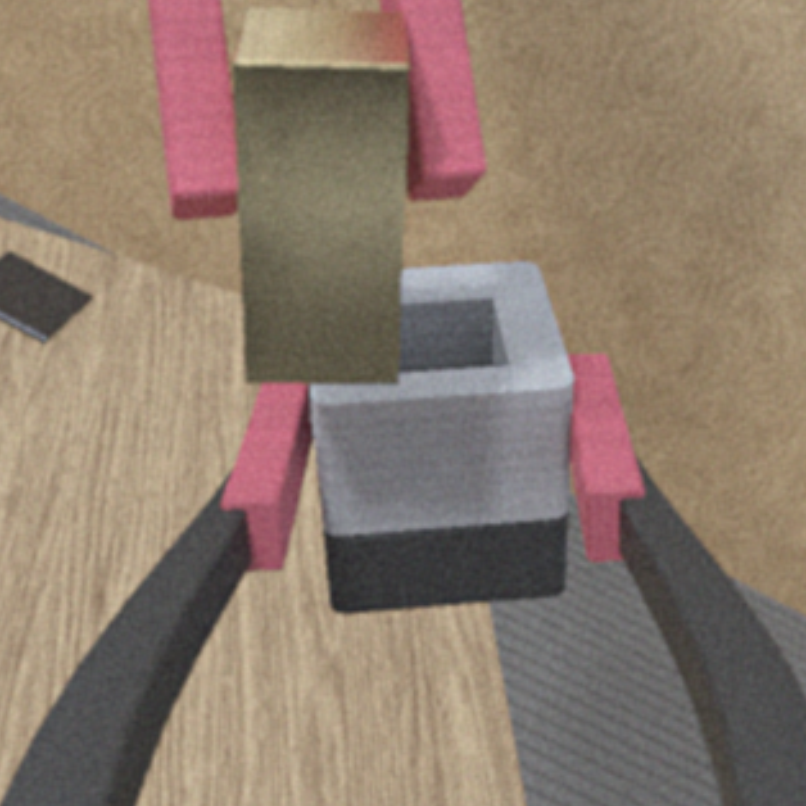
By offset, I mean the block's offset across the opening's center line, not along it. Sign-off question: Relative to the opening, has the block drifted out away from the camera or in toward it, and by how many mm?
In toward the camera, 33.9 mm
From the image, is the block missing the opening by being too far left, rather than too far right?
Yes
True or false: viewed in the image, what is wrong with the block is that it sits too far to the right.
False
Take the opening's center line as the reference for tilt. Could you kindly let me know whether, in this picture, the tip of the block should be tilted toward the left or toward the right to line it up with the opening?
The tip should be tilted toward the right.
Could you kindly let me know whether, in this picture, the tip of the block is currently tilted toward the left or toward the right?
The tip is tilted toward the left.
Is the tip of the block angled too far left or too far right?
Too far left
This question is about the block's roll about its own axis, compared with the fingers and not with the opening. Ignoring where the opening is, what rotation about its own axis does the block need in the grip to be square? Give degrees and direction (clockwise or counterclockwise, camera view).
13° counterclockwise
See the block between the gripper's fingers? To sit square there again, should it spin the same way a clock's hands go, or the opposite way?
It should spin the opposite way to a clock's hands, by 13°.
